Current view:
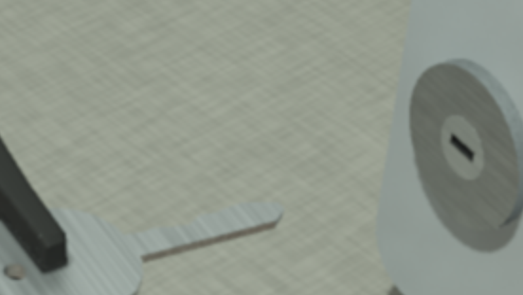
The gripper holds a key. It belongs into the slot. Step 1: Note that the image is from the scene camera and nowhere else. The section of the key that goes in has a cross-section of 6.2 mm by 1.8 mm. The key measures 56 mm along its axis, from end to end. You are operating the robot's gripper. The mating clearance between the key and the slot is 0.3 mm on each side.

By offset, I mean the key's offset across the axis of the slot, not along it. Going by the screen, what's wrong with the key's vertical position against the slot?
It's high
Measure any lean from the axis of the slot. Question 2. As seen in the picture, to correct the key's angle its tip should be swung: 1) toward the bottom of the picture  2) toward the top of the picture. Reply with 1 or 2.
2
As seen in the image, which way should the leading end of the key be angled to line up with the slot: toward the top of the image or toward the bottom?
top
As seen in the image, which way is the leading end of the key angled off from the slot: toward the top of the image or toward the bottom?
bottom
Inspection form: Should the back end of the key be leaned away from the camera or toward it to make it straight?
The back end should be leaned 2° away from the camera.
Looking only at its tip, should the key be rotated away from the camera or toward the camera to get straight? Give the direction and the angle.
Toward the camera, 2°
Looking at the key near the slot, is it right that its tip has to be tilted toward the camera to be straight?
Yes
